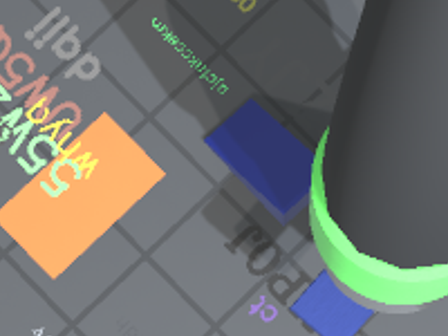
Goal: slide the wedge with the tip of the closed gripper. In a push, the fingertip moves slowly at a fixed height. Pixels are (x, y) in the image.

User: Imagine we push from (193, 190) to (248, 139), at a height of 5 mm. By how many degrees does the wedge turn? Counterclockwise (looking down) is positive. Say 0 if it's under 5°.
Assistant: -49
